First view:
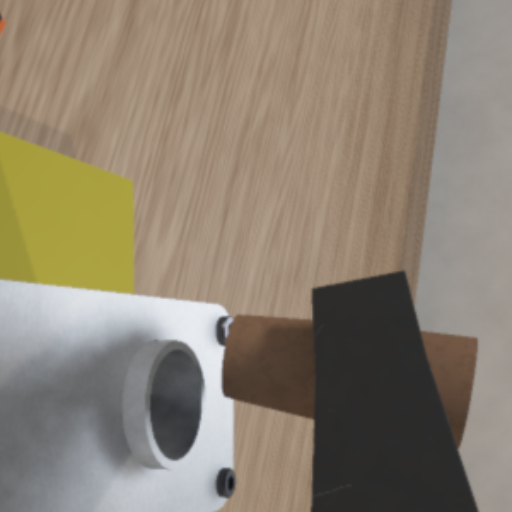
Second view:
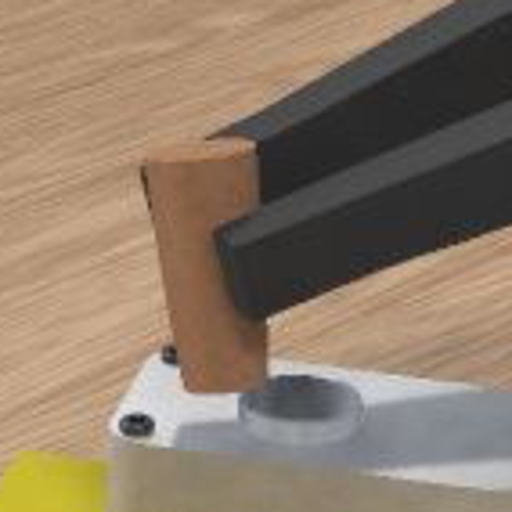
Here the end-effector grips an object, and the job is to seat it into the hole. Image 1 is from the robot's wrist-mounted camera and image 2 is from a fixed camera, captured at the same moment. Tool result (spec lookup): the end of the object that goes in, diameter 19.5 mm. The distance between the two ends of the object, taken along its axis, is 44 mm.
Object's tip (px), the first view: (232, 356)
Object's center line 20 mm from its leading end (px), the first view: (335, 372)
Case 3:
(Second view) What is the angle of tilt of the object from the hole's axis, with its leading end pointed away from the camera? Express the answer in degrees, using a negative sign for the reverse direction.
-11
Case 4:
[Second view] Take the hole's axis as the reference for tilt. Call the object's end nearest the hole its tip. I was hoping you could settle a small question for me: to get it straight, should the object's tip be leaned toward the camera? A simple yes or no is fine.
No
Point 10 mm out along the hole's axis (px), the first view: (228, 406)
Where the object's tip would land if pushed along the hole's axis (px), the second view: (225, 407)
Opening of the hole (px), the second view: (300, 397)
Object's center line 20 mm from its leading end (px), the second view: (214, 278)
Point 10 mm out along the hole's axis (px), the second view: (303, 349)
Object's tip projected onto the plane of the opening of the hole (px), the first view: (208, 356)
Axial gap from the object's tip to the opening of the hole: 5.1 mm
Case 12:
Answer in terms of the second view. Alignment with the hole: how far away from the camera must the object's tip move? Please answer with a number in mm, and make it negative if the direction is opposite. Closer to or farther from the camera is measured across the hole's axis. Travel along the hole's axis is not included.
6.3
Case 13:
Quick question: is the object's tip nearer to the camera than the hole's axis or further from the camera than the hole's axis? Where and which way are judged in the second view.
Nearer
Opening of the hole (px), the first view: (177, 405)
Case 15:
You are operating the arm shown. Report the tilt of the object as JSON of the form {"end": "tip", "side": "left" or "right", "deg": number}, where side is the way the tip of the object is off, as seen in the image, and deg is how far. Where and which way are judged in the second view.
{"end": "tip", "side": "right", "deg": 10}
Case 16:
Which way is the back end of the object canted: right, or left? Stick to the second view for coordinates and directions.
It's canted left.
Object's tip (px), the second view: (226, 383)
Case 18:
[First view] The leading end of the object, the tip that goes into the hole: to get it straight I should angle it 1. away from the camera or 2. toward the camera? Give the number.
1
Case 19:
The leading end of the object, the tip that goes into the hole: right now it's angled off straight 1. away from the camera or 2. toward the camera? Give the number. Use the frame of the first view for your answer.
2
